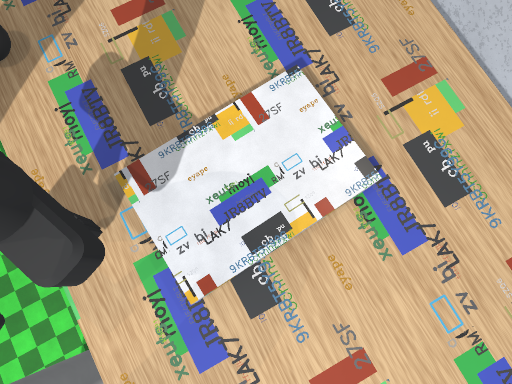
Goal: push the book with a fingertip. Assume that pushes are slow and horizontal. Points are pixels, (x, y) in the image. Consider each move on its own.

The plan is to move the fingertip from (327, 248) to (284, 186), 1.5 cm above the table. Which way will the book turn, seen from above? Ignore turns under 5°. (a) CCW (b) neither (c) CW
a

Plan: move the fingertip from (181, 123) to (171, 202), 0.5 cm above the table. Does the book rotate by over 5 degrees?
Yes.

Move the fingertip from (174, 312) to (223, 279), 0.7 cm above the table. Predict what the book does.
It slides, and turns counterclockwise by about 10° (seen from above).

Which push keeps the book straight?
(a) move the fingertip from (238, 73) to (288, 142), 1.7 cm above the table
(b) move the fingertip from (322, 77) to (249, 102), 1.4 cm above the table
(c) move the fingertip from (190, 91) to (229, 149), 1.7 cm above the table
(c)

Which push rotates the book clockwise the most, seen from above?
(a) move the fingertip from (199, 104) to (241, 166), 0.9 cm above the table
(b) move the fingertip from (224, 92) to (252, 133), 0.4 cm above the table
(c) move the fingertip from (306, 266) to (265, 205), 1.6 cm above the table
(b)

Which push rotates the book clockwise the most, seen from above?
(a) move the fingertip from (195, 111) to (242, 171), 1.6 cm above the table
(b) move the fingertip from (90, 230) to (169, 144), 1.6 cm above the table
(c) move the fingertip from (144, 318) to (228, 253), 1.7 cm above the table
(b)
